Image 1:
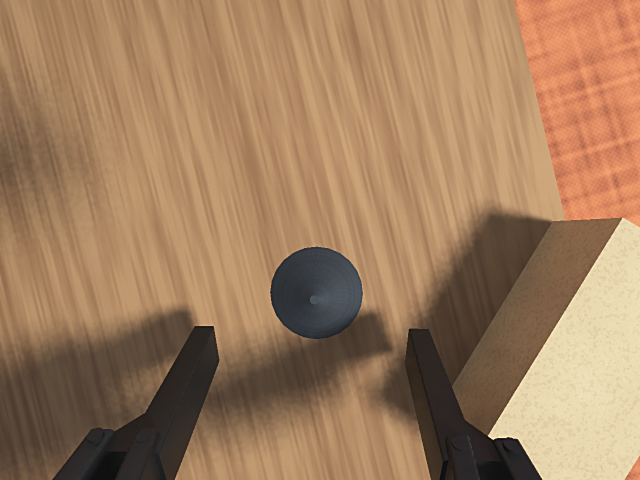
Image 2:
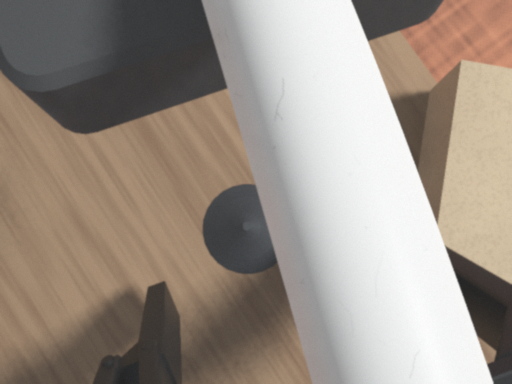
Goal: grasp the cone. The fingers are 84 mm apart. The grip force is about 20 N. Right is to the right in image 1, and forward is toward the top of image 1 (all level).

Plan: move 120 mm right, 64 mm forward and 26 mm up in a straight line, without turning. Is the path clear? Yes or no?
No
